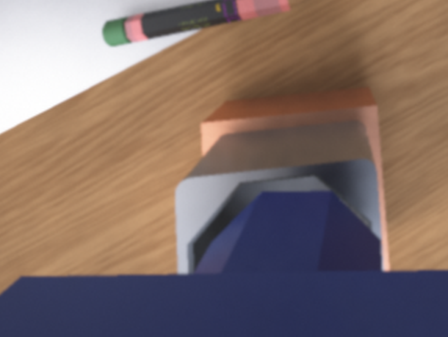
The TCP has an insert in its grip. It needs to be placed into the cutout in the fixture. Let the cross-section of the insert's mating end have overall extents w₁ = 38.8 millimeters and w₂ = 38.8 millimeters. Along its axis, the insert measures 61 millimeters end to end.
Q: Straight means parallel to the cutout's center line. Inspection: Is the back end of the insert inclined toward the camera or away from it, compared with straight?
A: The back end is inclined 4° away from the camera.
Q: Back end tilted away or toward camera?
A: away
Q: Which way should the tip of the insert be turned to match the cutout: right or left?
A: Left
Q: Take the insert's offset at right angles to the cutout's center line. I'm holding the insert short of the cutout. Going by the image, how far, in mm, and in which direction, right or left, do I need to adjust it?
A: 3.3 mm, left
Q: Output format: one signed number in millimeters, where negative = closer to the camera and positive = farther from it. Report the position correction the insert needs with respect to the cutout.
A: 4.0
